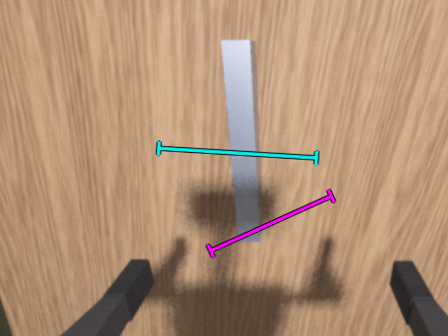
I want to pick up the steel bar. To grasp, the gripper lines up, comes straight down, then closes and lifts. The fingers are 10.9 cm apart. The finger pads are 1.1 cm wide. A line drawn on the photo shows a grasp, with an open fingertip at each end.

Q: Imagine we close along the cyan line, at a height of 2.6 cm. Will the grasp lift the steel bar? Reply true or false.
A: true
